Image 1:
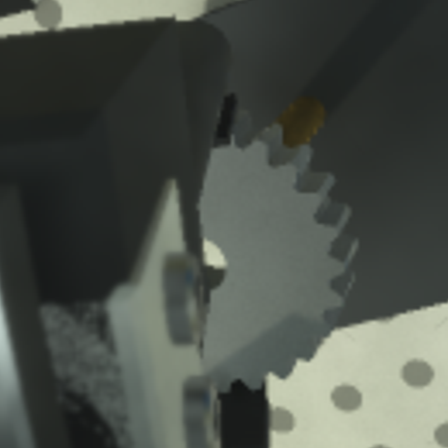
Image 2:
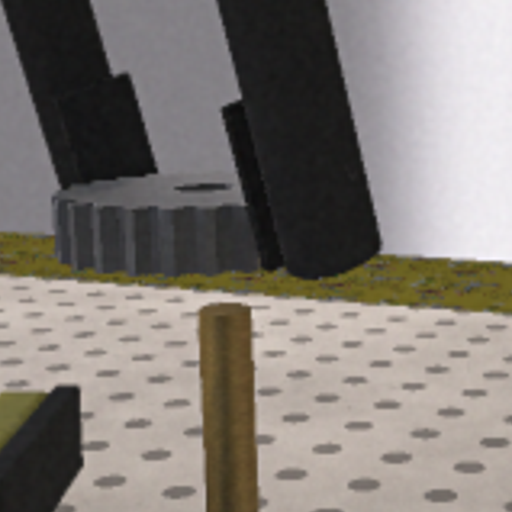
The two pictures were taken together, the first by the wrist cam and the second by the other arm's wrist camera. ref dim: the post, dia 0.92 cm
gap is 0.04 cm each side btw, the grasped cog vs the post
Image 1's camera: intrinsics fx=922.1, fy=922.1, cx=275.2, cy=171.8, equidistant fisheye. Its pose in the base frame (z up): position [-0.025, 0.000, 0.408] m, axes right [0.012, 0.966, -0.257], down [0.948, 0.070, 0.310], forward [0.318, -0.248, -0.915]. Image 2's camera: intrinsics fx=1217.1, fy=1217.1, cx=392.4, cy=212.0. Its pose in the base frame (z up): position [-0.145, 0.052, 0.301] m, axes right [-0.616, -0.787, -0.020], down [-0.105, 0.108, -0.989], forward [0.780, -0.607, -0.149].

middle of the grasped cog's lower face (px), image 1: (217, 241)
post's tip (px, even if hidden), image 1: (231, 198)
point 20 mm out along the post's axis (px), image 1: (195, 238)
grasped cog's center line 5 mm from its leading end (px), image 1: (208, 252)
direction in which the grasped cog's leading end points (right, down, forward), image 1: [0.26, -0.31, 0.92]
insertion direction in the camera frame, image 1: [0.26, -0.31, 0.92]
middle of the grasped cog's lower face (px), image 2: (206, 248)
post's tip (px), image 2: (224, 308)
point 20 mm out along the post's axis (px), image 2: (219, 193)
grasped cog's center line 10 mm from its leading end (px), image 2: (203, 190)
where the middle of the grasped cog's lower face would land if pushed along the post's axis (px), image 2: (208, 304)
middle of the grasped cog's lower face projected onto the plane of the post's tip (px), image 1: (234, 221)
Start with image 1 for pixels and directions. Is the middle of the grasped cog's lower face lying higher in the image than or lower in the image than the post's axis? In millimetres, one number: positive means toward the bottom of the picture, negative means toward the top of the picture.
4.6
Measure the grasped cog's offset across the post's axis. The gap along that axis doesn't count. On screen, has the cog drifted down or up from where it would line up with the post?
Down
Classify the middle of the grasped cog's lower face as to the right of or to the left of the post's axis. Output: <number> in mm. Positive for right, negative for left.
0.5
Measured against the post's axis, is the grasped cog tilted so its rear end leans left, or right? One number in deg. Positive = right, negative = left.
0.0
